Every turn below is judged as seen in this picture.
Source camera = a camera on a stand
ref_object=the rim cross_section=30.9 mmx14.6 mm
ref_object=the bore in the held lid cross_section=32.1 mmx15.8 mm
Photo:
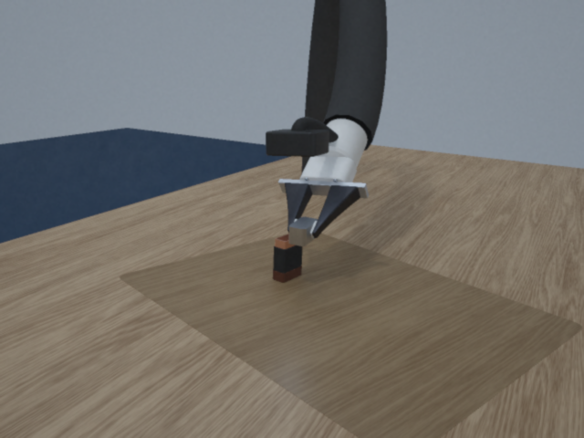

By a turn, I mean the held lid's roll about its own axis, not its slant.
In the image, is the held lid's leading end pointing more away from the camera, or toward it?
Away

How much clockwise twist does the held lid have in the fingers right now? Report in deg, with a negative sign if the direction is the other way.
0
